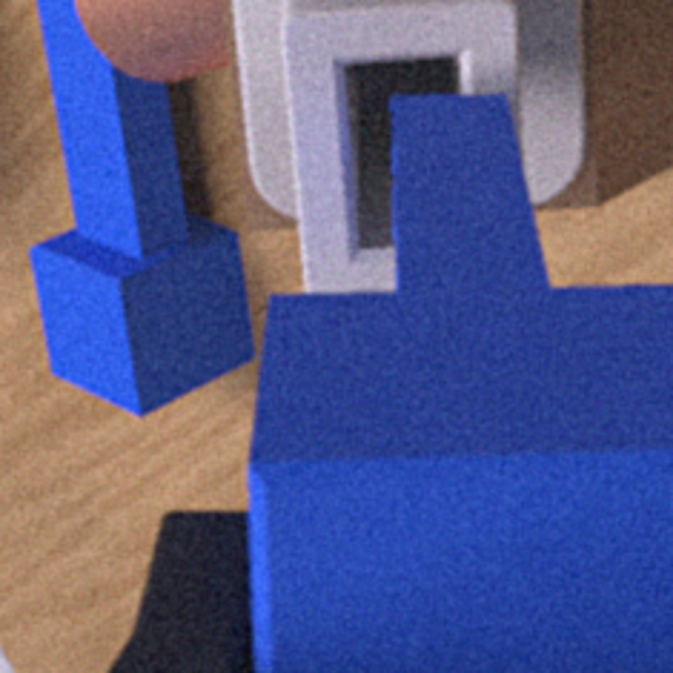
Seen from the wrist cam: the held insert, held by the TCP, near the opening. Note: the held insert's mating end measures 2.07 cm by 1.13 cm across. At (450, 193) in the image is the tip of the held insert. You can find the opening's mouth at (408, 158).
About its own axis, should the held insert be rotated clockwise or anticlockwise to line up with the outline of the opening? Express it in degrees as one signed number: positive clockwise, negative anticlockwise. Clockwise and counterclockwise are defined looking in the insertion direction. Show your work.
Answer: Across its tip, its midline runs from (397, 194) to (502, 192)
Matched to the opening, that would run from (398, 197) to (502, 190)
So it's rolled about 3° clockwise
=> -3
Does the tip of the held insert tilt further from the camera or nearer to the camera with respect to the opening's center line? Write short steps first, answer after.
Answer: If it were straight, the held insert would be seen about 26° from end-on
It's seen about 18° from end-on
Its back end leans 26 - 18 = 8° nearer to the camera, so its tip points further from the camera
=> Further
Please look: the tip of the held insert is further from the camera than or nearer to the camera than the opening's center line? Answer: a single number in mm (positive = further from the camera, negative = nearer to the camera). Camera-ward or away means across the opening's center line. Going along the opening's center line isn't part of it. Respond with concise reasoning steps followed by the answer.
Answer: Tip at (450, 193), opening at (408, 158)
Gap along the axis ≈ 3.0 mm
Pushed straight in, it lands at (449, 180)
Its miss has a component of 25.3 px further from the camera
Scale that way ≈ 8.96 px/mm
Offset = 25.3 / 8.96 = 2.8 mm
=> +2.8
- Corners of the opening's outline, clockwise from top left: (343, 66), (460, 58), (471, 246), (358, 254)
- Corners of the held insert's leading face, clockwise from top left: (395, 99), (501, 96), (503, 285), (399, 288)
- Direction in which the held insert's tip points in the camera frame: [-0.06, -0.28, 0.96]
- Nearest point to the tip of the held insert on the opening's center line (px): (409, 171)
